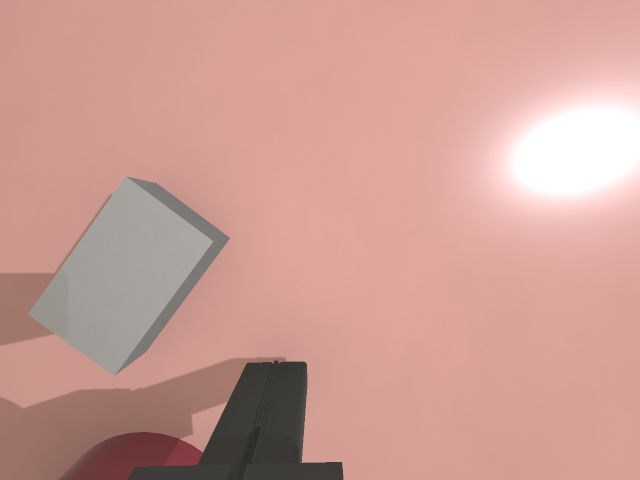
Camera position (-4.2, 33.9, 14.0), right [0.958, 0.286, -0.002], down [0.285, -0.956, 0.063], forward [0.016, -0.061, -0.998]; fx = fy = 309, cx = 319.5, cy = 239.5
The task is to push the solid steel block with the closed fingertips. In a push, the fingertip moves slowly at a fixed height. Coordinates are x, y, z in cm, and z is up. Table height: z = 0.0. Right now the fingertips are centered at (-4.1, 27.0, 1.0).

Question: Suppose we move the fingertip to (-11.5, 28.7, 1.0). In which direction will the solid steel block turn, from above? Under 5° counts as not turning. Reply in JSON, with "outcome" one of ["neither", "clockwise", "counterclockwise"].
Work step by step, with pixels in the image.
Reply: The push goes from (277, 373) to (122, 288).
In the image, it goes mostly left.
The center of mass is at (136, 273).
The push's line passes below the center of mass.
Pushing left, below the center of mass, turns it clockwise.
Answer: {"outcome": "clockwise"}
